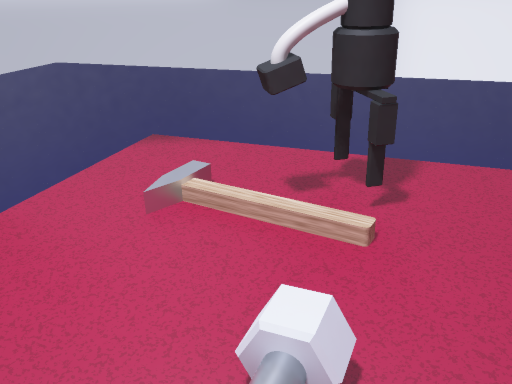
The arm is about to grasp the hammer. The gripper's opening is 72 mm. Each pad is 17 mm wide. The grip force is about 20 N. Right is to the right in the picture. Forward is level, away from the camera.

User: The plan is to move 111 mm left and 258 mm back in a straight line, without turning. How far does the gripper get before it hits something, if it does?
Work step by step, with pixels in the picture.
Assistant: Path of the gripper's tip: [356, 171] to [241, 352]
Height above the table: 25 mm to 25 mm
After 209 mm, a finger hits the dumbbell at [296, 305].
Answer: About 209 mm
